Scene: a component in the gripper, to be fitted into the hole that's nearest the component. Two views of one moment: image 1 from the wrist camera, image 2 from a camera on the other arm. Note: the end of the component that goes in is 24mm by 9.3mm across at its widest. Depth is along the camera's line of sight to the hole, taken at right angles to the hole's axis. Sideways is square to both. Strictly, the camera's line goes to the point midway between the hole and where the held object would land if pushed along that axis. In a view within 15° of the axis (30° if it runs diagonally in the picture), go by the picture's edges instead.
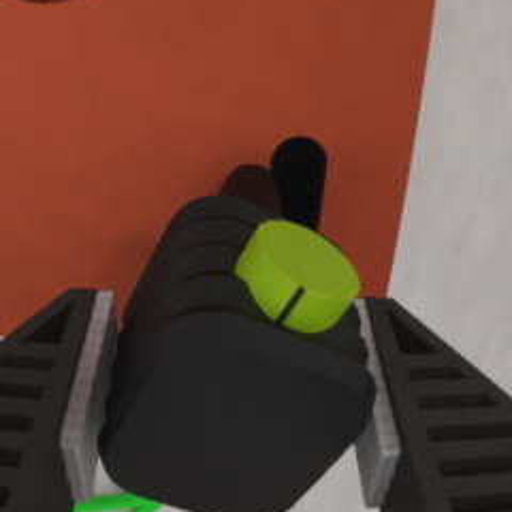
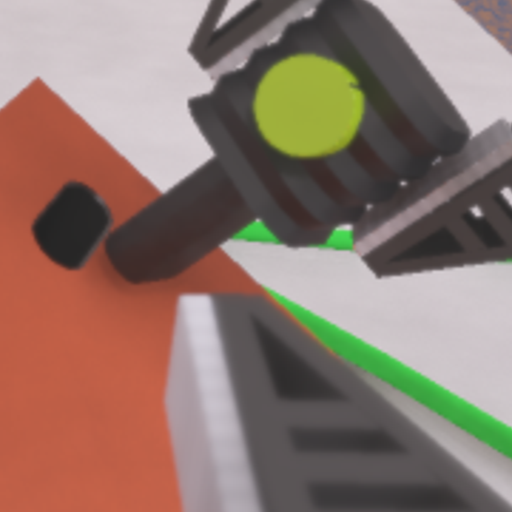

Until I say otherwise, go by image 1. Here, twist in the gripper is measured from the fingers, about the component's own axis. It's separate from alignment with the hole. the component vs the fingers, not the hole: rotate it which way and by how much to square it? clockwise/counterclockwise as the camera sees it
counterclockwise, 25°
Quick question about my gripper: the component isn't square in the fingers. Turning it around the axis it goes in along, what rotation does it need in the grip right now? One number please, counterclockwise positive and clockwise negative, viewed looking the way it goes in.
25°
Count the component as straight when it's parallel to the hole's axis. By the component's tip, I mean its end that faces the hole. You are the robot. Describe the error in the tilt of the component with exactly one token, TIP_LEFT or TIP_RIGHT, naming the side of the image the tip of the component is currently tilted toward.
TIP_RIGHT
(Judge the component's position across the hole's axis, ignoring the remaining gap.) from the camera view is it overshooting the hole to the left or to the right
to the left
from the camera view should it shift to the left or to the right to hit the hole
to the right
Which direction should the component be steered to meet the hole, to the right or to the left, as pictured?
It should be steered to the right.
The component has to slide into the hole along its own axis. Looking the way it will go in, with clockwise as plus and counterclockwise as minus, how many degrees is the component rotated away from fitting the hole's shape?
+22°
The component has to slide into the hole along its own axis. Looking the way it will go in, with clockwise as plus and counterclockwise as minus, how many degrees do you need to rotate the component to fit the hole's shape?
-22°
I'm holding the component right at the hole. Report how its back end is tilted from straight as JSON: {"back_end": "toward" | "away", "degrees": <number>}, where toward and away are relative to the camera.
{"back_end": "away", "degrees": 3}
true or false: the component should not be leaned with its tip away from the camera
false
